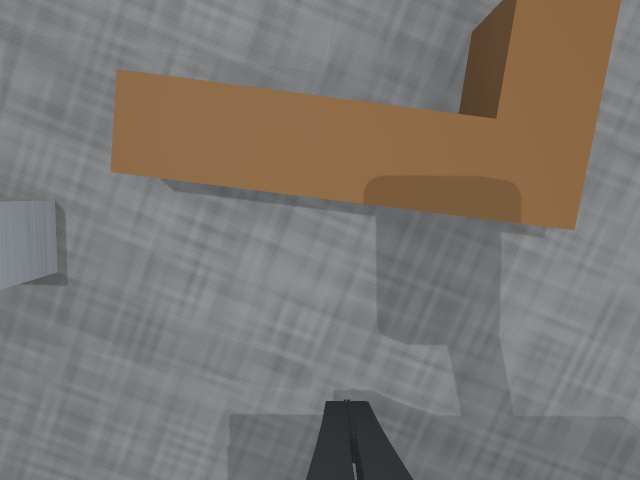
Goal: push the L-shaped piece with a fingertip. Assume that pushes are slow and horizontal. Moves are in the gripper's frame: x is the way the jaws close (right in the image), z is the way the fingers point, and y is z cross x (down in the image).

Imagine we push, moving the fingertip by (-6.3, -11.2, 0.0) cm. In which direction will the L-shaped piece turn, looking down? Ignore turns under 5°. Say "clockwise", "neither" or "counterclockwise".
clockwise
